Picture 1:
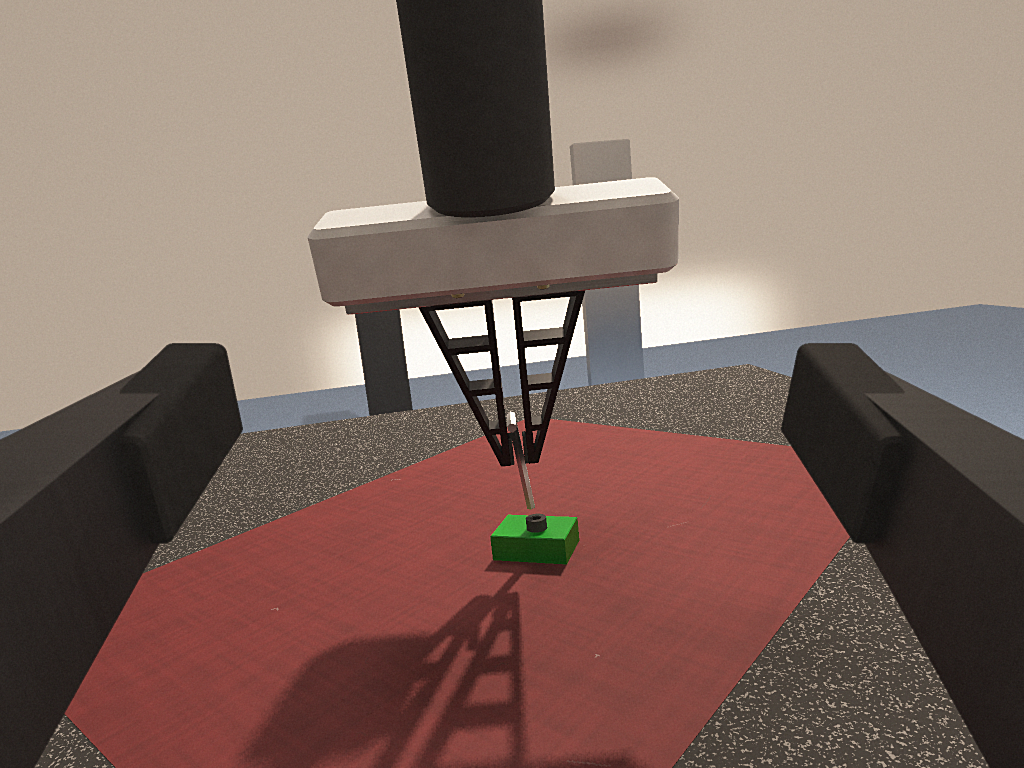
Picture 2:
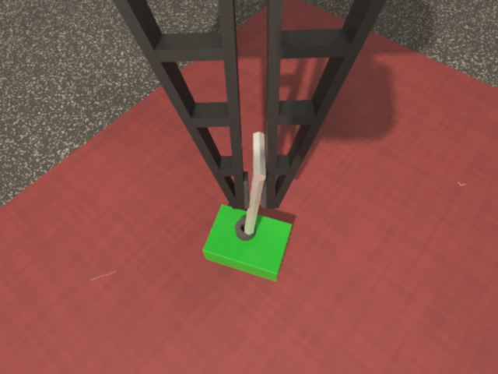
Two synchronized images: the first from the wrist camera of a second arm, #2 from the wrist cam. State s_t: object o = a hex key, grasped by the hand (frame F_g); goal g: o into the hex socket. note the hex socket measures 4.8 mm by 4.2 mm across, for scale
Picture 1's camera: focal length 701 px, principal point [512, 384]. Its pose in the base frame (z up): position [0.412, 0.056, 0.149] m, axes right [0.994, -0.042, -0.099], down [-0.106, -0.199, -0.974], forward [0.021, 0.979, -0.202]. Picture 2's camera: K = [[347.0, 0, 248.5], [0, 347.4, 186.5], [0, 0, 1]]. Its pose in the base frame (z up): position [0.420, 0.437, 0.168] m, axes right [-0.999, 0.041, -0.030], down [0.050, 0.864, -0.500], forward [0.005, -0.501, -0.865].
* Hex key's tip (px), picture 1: [531, 507]
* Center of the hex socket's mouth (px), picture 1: [535, 517]
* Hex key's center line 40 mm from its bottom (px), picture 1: [514, 430]
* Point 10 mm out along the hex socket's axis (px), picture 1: [533, 497]
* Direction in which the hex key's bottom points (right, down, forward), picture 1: [0.21, 0.95, 0.24]
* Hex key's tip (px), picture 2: [248, 230]
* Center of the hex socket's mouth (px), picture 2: [245, 226]
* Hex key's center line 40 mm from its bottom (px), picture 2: [257, 182]
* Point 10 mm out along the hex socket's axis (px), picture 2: [244, 217]
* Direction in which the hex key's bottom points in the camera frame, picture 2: [-0.08, 0.53, 0.84]
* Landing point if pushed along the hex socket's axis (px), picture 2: [249, 233]
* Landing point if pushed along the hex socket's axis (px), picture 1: [532, 515]
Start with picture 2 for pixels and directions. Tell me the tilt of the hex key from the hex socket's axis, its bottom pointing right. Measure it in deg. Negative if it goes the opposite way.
-6.4
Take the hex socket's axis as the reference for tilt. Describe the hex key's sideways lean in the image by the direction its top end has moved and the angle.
Right, 6.4°
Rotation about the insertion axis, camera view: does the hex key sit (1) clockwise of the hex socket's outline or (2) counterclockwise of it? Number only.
2
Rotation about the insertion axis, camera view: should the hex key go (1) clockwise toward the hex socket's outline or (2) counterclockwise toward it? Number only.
1
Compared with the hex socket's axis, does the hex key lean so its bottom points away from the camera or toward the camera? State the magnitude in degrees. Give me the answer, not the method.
Toward, 1.8°
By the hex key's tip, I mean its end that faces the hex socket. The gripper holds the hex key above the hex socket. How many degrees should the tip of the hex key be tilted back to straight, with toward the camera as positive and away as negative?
-1.8°
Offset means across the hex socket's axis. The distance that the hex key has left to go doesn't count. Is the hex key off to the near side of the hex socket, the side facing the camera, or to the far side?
near
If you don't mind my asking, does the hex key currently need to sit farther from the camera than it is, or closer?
farther
